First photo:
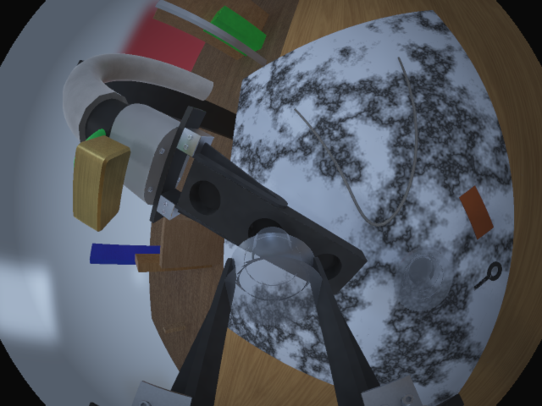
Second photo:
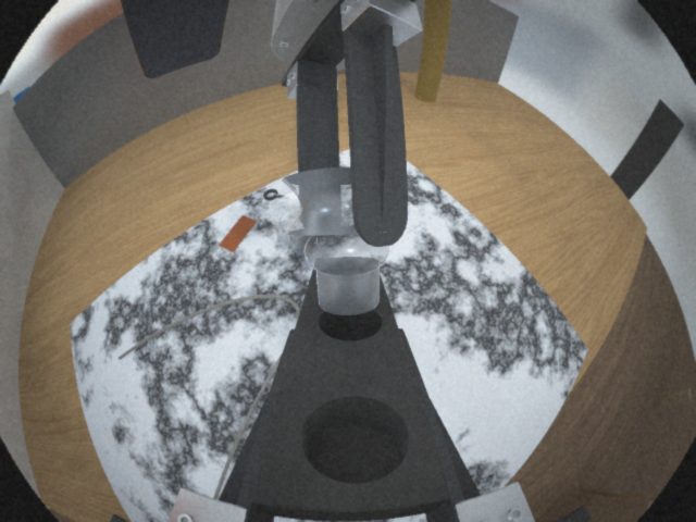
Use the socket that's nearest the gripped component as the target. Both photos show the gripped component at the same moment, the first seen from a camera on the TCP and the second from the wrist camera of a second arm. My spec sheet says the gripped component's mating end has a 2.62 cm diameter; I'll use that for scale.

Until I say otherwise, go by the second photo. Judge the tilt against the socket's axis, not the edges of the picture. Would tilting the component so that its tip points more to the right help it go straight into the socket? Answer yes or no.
no
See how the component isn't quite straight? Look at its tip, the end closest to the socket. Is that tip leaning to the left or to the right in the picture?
Right
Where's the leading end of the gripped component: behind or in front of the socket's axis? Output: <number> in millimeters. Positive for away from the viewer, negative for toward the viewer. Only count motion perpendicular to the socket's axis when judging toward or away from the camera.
+6.0
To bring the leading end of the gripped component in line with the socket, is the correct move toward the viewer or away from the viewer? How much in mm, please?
Toward, 6.0 mm
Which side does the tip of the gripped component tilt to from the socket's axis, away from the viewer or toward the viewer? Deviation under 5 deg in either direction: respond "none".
Toward
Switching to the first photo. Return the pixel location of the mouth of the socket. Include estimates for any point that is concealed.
(265, 235)
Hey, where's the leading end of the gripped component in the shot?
(272, 242)
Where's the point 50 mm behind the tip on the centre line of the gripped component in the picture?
(273, 292)
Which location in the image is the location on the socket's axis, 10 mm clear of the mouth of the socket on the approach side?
(263, 241)
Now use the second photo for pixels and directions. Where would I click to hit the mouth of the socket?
(350, 320)
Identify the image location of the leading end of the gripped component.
(349, 303)
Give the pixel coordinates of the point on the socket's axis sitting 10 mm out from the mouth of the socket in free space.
(350, 300)
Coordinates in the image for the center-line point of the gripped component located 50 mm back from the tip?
(343, 185)
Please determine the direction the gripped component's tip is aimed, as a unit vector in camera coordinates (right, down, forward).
[0.04, 0.98, 0.20]
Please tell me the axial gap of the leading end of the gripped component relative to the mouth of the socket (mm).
5.2 mm
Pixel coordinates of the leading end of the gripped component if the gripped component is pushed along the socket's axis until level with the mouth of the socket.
(348, 313)
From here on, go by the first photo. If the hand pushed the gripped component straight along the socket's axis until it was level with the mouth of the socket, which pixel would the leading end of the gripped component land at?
(273, 238)
